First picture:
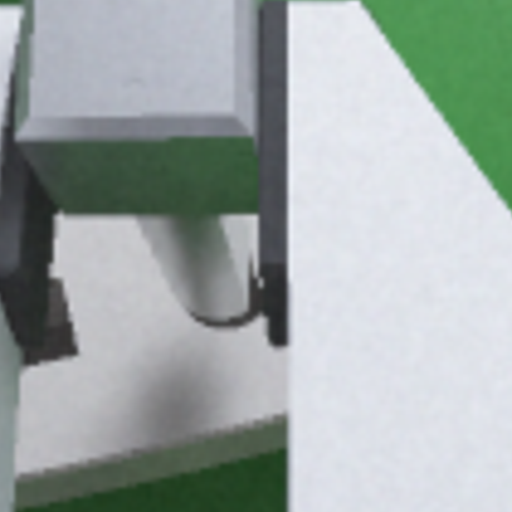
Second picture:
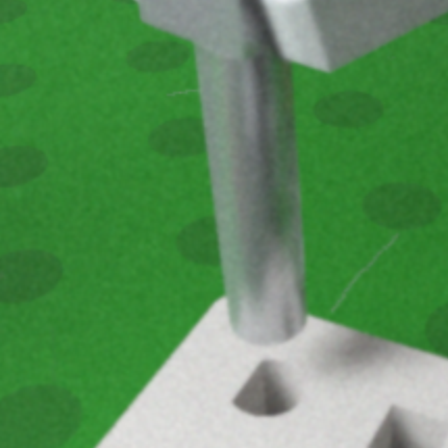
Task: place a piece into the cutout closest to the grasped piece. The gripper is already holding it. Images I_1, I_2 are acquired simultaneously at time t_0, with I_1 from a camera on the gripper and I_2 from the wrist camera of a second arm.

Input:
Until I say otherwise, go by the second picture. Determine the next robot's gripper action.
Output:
Roll the piece 13.5° counterclockwise, as seen from its back end. Move the piece 0.8 mm left and 1.3 mm to the near side. Then push it straight in.
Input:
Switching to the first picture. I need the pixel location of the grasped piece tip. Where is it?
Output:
[218, 268]
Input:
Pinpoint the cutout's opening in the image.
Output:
[225, 279]
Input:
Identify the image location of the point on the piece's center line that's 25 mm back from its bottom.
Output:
[190, 190]
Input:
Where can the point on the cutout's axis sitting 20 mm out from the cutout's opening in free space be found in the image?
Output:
[204, 229]
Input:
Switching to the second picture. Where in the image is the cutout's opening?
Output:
[267, 387]
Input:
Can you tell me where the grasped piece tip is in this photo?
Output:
[268, 317]
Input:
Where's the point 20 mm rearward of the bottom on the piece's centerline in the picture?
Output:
[256, 187]
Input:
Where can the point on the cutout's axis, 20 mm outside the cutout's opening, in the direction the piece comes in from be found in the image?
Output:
[258, 270]
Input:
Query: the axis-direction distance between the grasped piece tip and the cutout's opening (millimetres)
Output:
11.1 mm
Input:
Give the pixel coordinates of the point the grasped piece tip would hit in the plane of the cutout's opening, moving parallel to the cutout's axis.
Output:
[272, 380]
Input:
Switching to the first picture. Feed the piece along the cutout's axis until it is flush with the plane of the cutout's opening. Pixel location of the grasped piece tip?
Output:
[228, 293]
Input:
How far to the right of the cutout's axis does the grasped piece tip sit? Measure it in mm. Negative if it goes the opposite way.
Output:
+0.4
